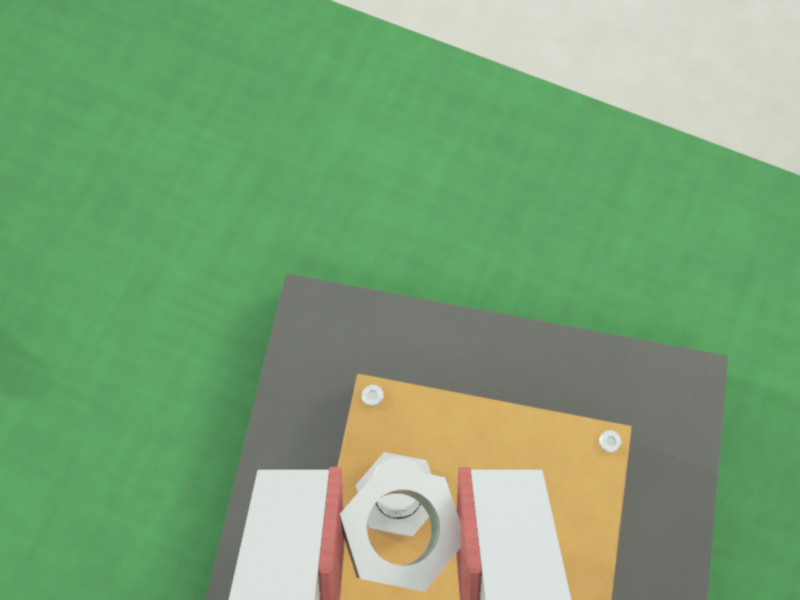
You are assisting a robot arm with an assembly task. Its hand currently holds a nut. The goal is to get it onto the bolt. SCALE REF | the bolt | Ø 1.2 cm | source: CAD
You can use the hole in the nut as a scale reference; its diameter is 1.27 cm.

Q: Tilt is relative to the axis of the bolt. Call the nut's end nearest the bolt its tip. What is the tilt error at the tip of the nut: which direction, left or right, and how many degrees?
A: Left, 7°

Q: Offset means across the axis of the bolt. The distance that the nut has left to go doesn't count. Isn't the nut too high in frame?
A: No

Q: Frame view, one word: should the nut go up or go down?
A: up

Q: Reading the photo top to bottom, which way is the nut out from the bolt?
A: Toward the bottom
